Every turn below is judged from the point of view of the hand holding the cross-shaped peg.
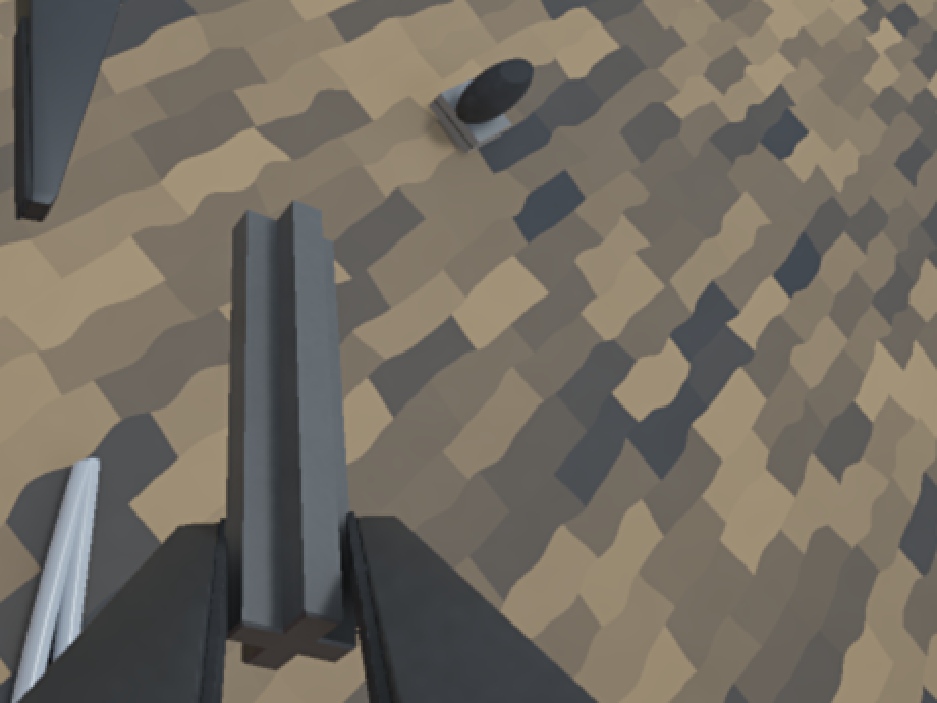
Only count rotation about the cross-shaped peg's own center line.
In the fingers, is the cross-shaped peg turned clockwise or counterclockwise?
Clockwise
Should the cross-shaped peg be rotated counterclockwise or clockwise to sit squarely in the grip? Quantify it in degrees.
Counterclockwise, 30°
